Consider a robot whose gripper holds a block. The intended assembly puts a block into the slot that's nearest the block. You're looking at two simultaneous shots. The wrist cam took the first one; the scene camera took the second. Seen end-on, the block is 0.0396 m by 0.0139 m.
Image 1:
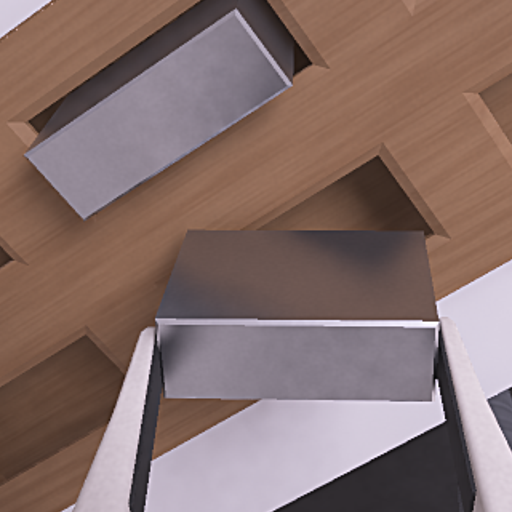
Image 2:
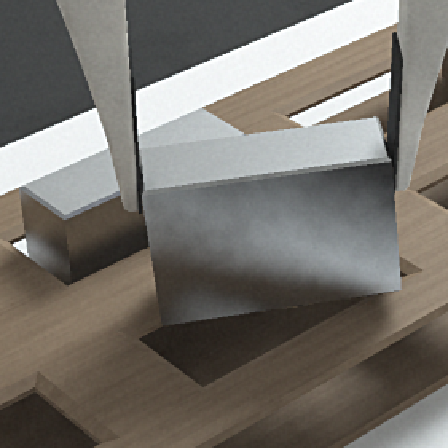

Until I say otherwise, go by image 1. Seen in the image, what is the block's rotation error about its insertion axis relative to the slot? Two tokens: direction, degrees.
clockwise 33.4
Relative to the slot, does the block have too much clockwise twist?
Yes.
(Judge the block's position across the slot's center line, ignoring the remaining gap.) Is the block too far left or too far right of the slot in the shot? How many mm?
Right, 0.9 mm
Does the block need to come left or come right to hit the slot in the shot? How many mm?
Left, 0.9 mm
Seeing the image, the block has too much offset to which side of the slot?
The right
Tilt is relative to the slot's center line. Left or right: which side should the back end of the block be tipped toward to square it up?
Right
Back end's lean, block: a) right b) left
b
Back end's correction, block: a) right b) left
a
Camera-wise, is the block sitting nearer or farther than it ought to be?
nearer
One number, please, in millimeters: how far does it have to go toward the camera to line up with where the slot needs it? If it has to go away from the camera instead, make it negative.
-0.9 mm
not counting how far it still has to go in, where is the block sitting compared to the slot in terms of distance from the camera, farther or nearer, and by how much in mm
nearer, 0.9 mm
